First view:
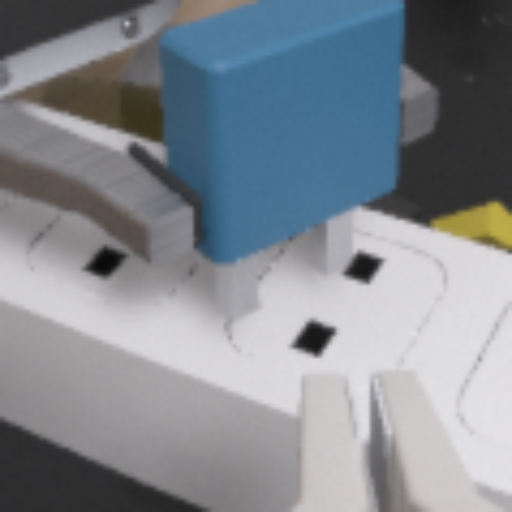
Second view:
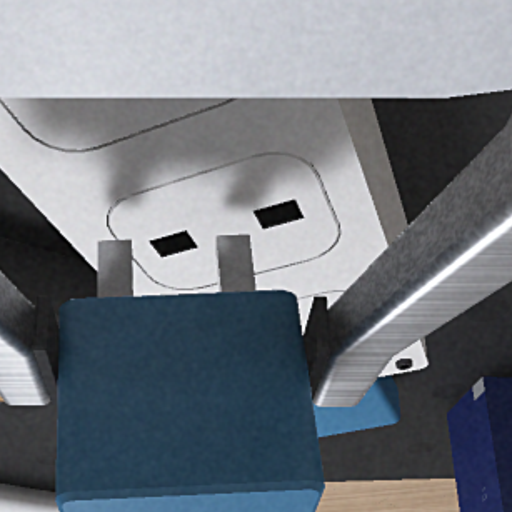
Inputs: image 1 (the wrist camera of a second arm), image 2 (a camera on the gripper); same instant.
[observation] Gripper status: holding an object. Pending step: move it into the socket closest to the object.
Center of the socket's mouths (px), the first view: [339, 301]
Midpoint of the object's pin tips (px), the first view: [286, 290]
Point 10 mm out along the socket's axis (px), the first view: [341, 262]
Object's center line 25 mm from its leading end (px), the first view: [286, 174]
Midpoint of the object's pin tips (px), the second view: [173, 242]
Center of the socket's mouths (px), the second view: [224, 229]
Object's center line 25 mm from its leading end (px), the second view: [180, 353]
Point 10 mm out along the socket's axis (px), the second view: [225, 273]
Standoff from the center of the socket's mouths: 5.9 mm
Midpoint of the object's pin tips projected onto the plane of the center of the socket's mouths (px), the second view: [173, 217]
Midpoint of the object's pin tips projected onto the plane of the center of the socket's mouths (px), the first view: [286, 313]
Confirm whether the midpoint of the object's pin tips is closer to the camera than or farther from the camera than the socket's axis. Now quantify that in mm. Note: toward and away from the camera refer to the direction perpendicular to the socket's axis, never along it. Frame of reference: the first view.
3.6 mm closer
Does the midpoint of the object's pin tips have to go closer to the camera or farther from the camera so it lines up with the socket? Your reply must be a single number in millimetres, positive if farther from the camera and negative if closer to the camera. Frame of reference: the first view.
3.6
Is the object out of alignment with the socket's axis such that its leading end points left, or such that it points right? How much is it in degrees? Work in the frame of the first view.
1 deg right
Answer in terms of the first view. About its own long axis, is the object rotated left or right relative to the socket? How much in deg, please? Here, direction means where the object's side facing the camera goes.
24 deg left
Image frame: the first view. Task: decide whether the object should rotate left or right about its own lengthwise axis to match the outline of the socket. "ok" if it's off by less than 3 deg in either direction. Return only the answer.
Right
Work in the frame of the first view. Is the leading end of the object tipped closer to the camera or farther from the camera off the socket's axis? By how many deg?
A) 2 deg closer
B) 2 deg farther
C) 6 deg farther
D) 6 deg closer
D
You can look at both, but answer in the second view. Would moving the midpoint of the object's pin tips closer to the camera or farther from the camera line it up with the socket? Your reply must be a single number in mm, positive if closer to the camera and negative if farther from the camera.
-4.1
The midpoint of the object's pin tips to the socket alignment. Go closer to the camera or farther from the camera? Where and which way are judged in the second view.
Farther
